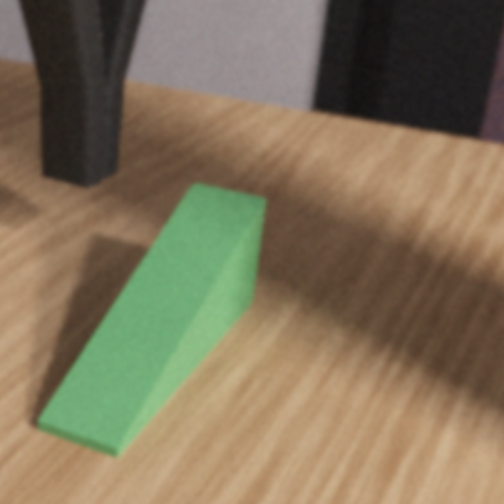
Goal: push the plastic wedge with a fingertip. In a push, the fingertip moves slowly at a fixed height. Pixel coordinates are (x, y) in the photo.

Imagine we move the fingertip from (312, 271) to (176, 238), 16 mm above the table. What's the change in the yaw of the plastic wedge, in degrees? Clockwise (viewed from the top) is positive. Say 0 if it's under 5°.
-37
